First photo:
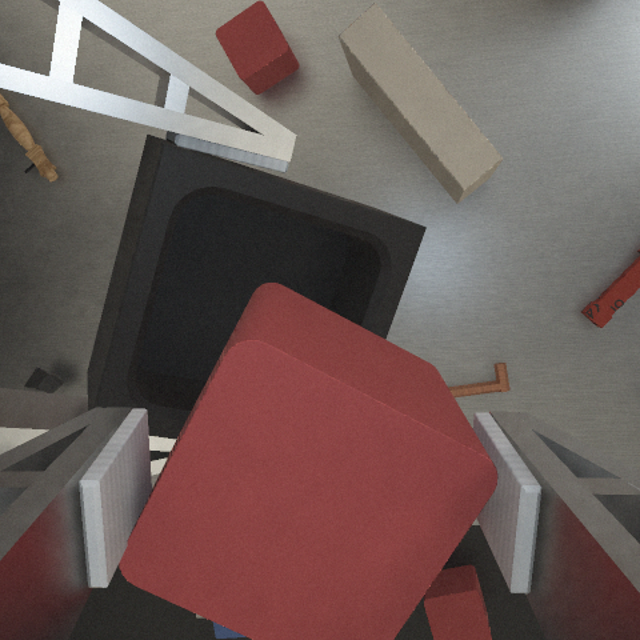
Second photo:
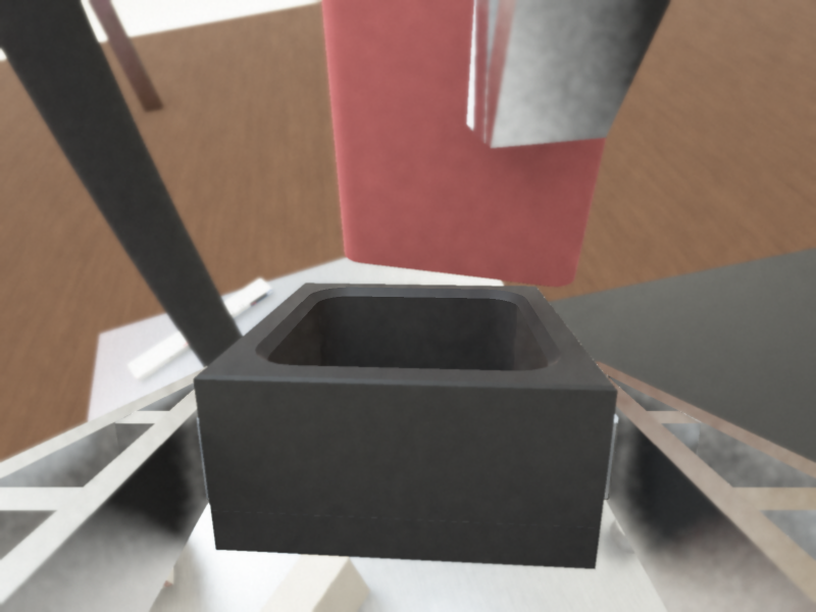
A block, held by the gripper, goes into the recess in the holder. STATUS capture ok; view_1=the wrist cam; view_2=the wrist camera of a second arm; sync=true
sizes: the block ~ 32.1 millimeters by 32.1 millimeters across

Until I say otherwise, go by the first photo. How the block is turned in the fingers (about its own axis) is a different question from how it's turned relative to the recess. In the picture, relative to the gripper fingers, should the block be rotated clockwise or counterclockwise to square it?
It should be rotated counterclockwise.

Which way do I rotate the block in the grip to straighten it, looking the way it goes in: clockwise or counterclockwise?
counterclockwise

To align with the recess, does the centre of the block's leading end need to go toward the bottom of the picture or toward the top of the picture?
Up

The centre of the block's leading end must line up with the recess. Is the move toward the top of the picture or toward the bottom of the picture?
Up

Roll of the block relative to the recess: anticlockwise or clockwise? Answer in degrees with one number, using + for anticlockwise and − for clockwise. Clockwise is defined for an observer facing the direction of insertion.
-10

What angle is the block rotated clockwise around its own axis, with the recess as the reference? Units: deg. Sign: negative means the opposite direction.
10

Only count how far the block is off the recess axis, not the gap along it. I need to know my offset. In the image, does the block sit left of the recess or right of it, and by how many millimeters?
Right of it, 3 mm

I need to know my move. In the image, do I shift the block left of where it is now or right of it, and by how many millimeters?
Left of it, 3 mm

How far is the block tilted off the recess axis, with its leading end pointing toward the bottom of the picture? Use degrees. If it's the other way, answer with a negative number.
5

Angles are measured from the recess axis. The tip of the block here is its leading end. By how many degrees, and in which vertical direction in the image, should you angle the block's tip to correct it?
5° up

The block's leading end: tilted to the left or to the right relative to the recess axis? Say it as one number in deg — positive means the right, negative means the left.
19

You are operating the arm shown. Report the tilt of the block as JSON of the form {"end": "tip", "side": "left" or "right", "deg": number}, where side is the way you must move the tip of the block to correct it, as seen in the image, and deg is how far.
{"end": "tip", "side": "left", "deg": 19}
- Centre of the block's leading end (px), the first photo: (307, 411)
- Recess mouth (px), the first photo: (264, 324)
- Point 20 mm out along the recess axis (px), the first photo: (300, 368)
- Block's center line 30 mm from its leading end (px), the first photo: (304, 511)
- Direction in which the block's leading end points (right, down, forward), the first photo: [0.01, -0.25, 0.97]
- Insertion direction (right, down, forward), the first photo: [-0.31, -0.33, 0.89]
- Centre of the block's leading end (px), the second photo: (468, 223)
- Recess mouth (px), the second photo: (412, 318)
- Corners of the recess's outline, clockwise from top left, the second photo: (323, 288), (514, 291), (558, 367), (254, 359)
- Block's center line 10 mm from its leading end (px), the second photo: (472, 161)
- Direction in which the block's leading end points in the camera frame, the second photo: [0.01, 0.82, 0.58]
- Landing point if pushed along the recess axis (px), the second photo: (465, 308)
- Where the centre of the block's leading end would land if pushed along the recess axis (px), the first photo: (281, 377)

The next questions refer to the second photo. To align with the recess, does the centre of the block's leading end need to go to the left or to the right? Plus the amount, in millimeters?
Left, 9 mm

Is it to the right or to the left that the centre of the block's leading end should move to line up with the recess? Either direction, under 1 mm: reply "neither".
Left
